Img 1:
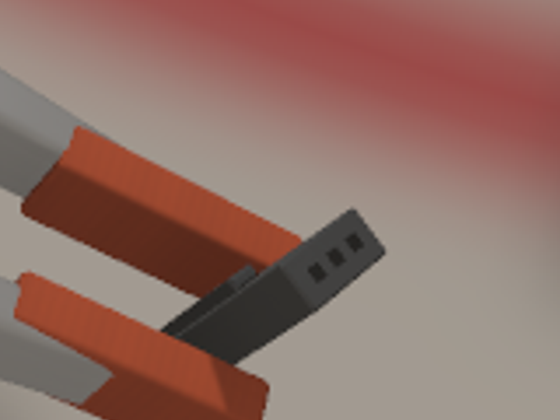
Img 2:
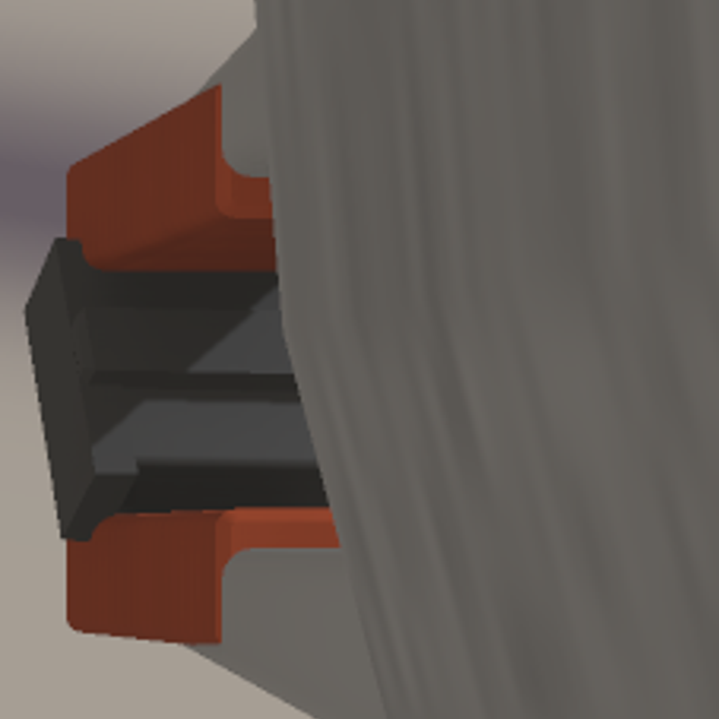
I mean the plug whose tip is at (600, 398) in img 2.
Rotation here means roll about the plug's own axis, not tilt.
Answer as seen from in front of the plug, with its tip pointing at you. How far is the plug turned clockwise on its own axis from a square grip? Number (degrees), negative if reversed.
31
